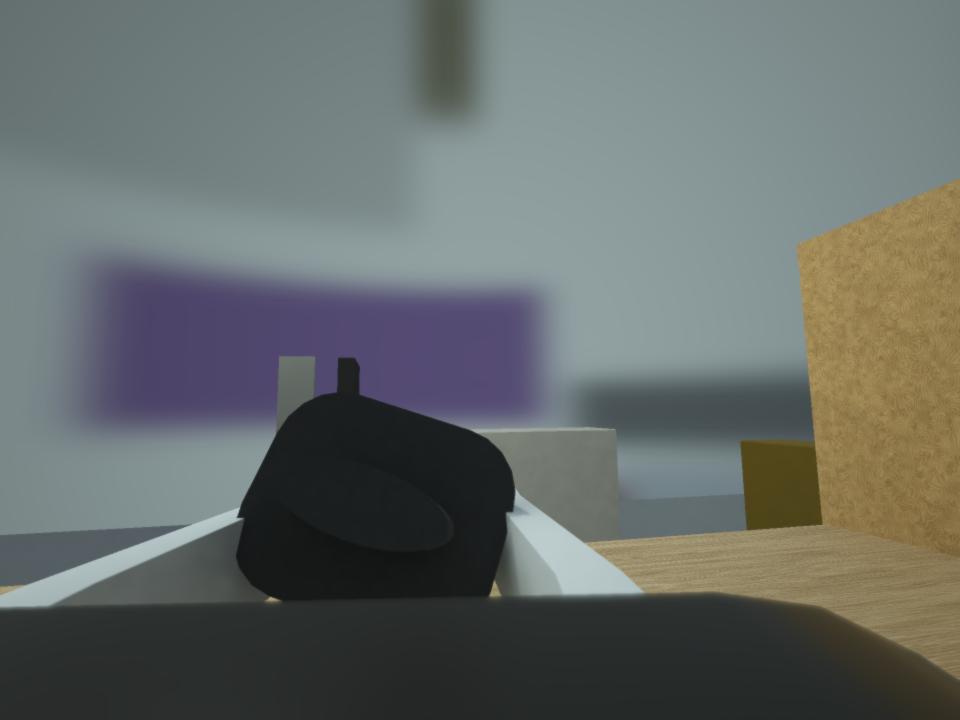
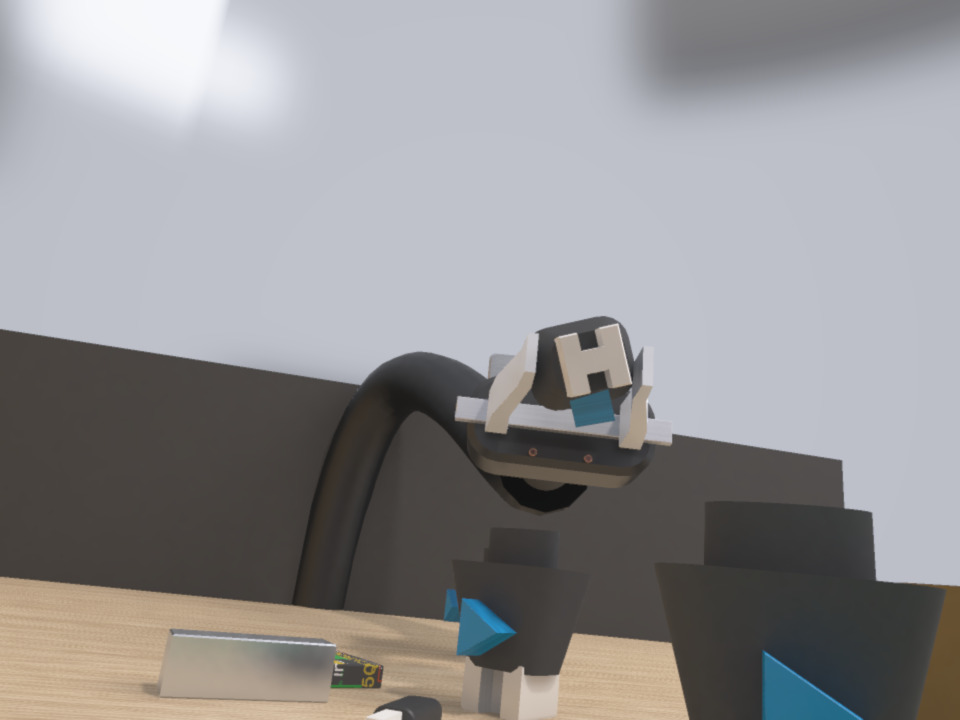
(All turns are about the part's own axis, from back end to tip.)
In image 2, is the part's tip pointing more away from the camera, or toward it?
toward
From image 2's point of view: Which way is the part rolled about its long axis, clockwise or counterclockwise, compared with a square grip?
counterclockwise
